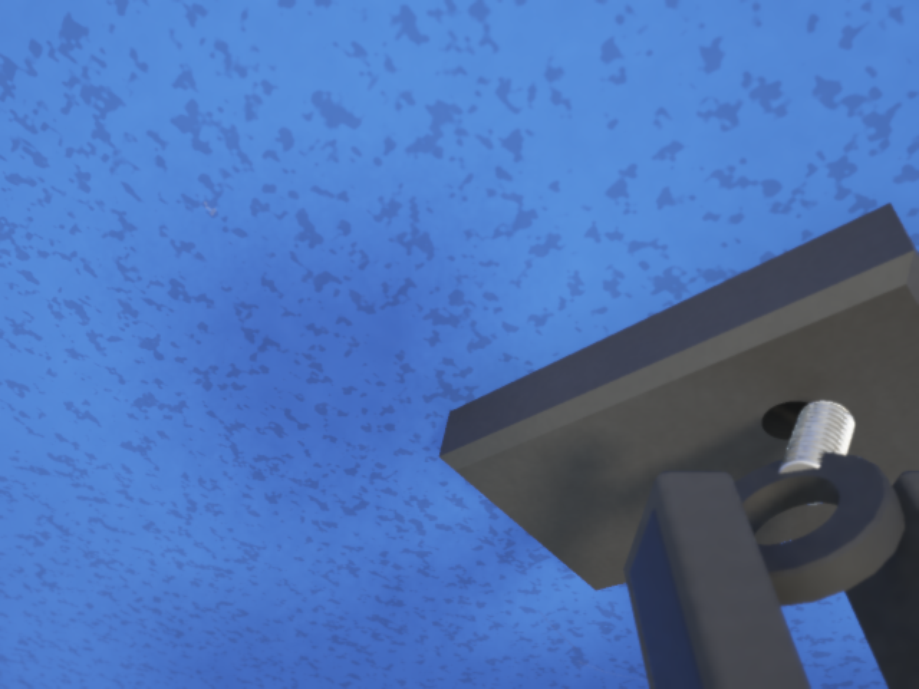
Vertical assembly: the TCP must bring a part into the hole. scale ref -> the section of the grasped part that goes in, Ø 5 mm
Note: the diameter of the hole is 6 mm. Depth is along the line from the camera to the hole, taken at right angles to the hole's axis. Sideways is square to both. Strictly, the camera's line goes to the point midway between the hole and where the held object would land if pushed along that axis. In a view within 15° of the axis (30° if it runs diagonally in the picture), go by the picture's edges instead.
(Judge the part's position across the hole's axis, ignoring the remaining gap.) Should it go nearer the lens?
No
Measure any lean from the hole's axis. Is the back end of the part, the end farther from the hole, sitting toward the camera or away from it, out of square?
Toward the camera
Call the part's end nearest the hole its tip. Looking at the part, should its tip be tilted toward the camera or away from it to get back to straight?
toward
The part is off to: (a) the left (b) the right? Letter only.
b
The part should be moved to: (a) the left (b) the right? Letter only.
a
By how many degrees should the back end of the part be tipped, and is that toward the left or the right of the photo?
17°, toward the right.
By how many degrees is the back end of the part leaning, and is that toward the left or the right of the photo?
17°, toward the left.
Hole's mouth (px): [792, 421]
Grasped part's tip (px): [827, 420]
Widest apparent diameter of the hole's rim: 63 px
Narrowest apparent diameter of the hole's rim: 39 px
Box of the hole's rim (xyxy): [761, 401, 824, 440]
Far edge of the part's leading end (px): [829, 440]
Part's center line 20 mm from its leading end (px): [780, 560]
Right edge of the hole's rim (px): [823, 416]
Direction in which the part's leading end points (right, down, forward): [0.53, -0.48, 0.69]
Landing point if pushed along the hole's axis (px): [821, 400]
